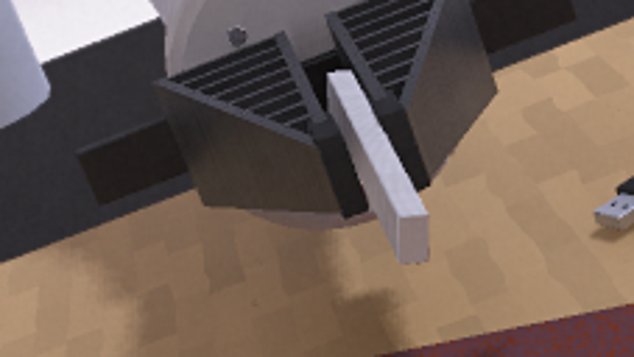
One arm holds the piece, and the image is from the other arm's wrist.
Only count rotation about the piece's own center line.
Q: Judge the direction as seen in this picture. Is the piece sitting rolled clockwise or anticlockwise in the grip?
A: clockwise
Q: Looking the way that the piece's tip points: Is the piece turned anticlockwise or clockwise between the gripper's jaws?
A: anticlockwise
